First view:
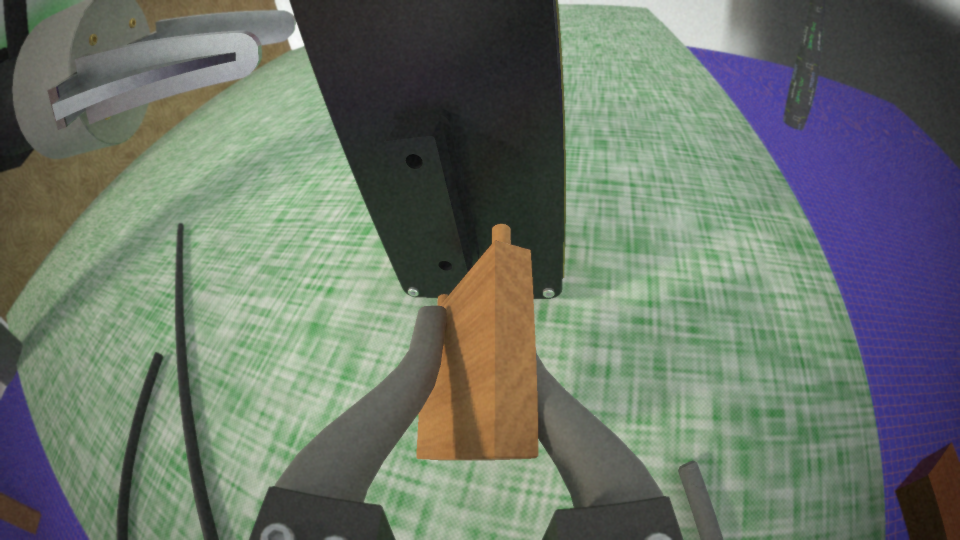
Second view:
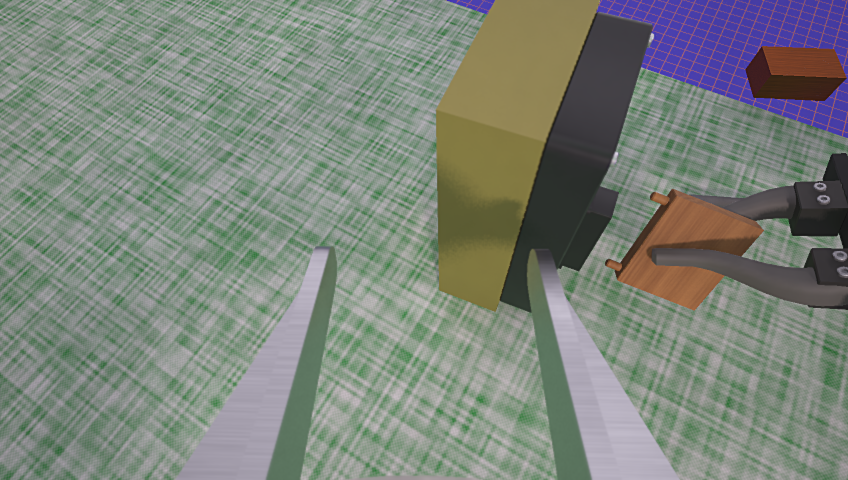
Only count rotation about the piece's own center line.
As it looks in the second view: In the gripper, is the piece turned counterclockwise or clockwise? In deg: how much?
22 degrees counterclockwise

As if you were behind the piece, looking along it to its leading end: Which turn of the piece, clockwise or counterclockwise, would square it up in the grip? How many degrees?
22 degrees counterclockwise

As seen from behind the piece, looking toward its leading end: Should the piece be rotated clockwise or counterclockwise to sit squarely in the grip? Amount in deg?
22 degrees counterclockwise

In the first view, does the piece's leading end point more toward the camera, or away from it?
away
